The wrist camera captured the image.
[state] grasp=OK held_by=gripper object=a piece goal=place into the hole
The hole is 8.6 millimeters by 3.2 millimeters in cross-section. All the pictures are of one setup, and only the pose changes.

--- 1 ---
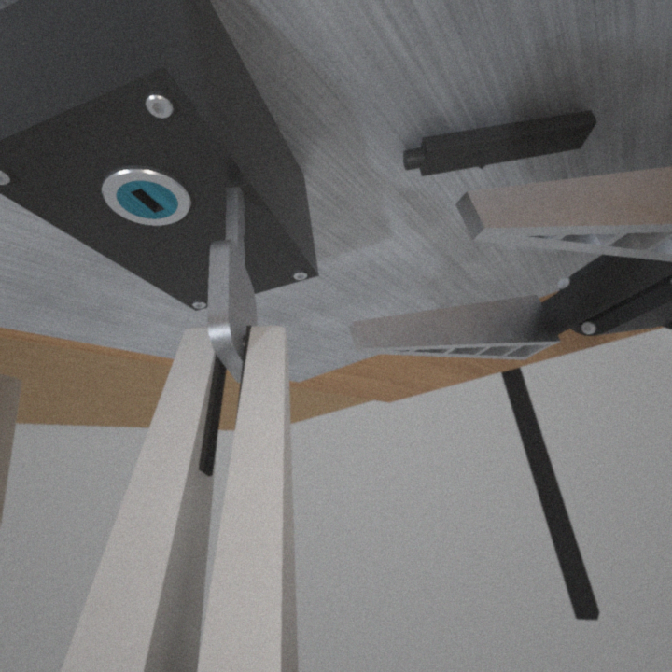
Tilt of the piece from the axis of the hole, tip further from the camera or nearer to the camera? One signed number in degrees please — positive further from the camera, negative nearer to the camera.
5
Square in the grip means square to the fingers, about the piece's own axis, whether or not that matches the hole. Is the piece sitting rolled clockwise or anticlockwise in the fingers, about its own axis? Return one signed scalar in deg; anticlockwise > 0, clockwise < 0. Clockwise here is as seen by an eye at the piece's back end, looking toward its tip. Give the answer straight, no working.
2
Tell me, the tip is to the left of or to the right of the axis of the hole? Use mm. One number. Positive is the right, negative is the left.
21.1
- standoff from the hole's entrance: 0.5 mm

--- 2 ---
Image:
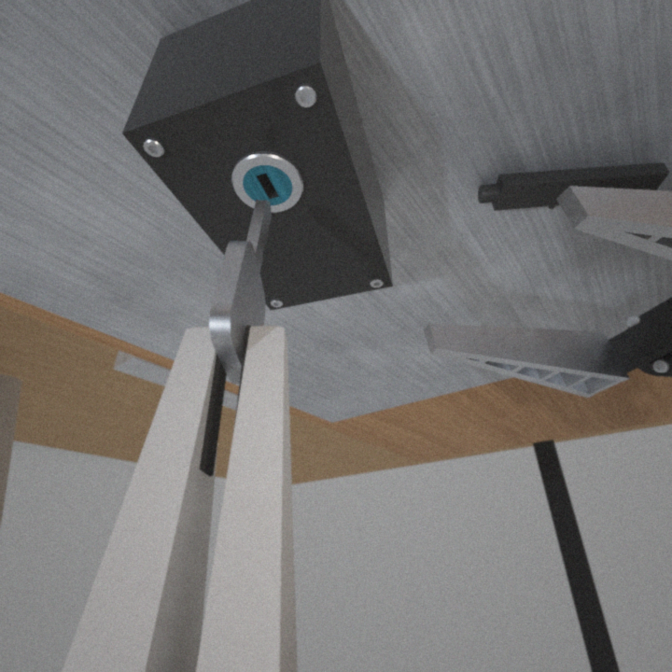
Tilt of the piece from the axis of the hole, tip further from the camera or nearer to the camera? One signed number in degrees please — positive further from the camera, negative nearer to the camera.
3
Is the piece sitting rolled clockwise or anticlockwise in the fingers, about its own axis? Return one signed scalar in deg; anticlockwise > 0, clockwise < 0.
0
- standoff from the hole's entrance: 11.7 mm

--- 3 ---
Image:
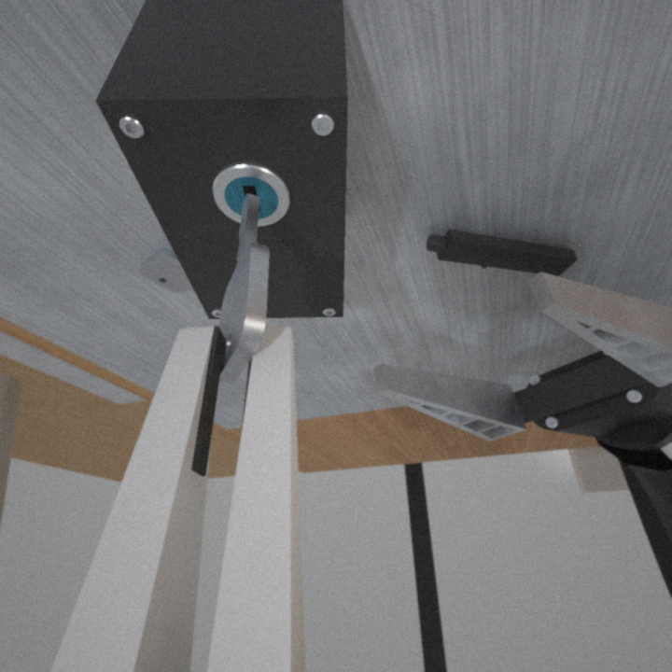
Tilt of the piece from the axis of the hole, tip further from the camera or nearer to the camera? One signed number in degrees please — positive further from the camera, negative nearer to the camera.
1
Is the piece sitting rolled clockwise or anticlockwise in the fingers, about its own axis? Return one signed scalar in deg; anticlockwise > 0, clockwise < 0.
-28
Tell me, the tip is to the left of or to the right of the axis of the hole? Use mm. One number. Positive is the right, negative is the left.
-0.4
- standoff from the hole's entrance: 1.6 mm
